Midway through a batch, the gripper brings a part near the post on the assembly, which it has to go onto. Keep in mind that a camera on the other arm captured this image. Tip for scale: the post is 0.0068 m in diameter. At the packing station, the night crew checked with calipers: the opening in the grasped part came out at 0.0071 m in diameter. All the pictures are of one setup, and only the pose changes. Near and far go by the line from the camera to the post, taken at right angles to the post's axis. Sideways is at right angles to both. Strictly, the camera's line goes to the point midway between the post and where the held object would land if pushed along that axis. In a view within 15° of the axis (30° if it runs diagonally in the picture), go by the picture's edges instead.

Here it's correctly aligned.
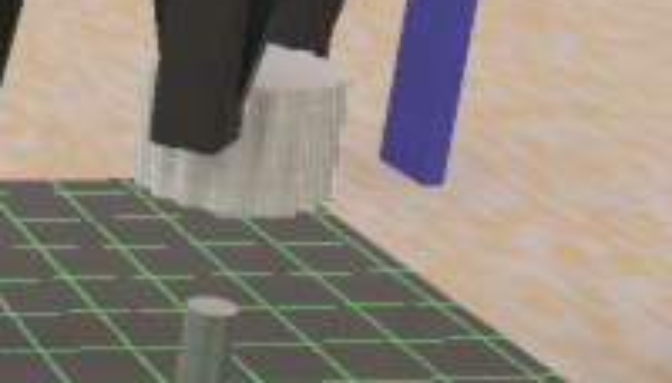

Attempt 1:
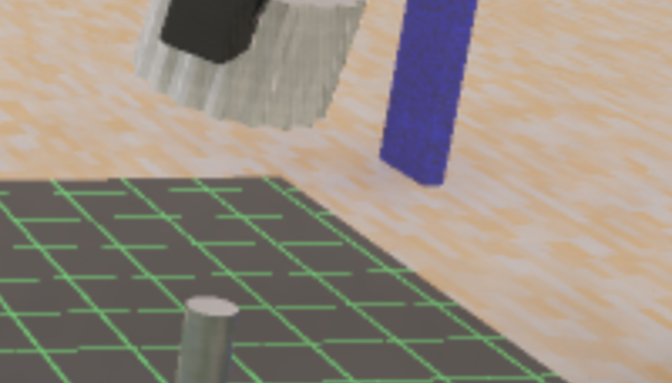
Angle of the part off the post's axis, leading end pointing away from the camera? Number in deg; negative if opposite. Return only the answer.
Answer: +6
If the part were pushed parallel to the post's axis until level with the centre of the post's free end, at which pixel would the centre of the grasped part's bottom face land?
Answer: [197, 300]

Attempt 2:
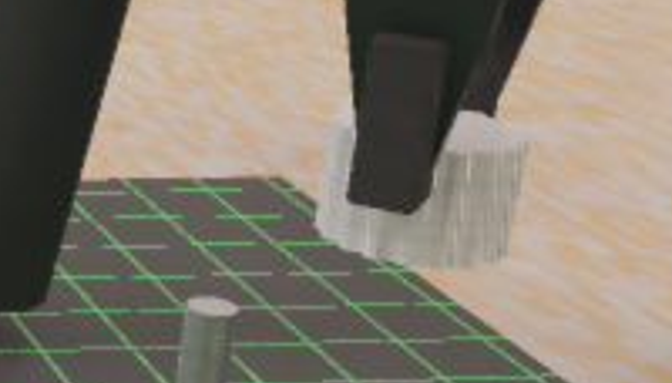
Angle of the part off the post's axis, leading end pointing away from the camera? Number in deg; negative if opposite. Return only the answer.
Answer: 0
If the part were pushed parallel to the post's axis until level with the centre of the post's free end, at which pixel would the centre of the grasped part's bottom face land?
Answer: [402, 277]

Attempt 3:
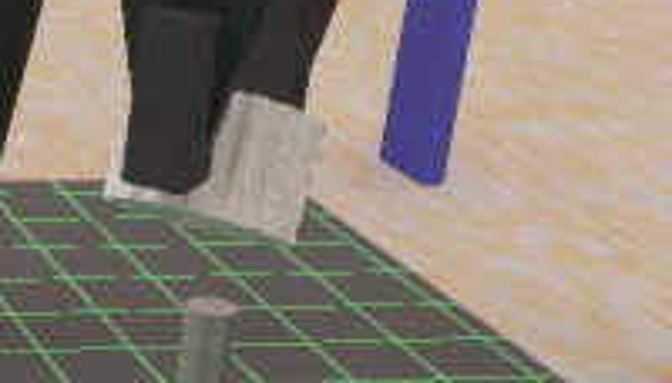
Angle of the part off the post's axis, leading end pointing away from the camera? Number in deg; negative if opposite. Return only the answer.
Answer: -23
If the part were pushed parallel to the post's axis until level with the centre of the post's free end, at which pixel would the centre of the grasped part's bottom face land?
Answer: [185, 300]
